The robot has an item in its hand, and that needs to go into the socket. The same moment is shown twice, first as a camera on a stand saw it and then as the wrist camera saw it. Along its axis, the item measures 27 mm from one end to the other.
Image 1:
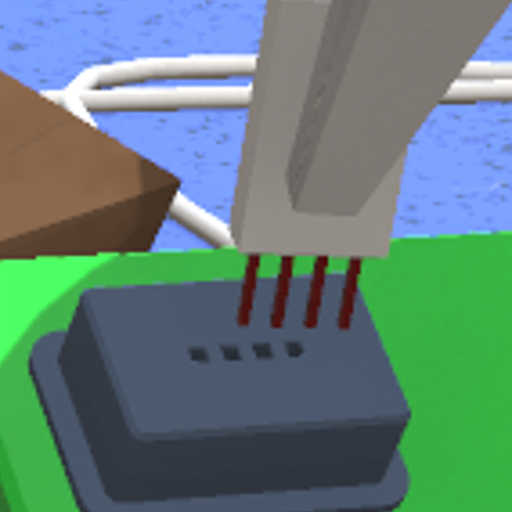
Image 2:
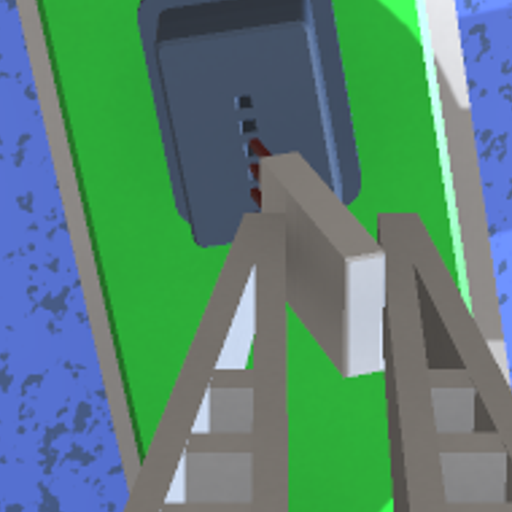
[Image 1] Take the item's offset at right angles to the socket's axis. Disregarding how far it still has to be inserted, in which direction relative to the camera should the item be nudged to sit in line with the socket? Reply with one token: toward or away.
toward
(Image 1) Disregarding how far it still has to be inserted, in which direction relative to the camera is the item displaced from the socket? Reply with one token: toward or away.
away
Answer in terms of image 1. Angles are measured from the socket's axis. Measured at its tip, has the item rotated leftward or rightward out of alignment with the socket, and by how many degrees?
Rightward, 10.8°
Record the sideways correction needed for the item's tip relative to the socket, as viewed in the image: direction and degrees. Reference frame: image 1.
Left, 10.8°
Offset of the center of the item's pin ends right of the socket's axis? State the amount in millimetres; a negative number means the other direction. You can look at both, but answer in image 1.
+2.4
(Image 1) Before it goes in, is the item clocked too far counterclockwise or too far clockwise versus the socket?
clockwise
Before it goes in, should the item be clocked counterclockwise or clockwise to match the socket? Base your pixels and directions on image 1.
counterclockwise
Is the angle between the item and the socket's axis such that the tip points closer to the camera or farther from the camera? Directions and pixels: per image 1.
closer
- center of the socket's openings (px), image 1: [247, 351]
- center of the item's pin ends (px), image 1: [292, 325]
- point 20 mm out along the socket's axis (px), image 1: [321, 167]
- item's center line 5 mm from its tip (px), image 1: [303, 265]
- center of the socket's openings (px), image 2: [250, 138]
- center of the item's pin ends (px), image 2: [253, 179]
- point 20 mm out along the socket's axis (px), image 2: [248, 248]
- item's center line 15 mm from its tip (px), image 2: [311, 250]
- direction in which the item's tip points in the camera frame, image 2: [-0.34, -0.32, 0.88]
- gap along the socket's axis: 2.8 mm
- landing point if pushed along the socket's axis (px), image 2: [254, 164]
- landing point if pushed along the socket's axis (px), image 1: [282, 350]
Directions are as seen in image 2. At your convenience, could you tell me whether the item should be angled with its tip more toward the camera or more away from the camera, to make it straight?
Toward
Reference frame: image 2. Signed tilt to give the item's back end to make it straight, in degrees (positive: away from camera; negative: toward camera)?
+3.2°
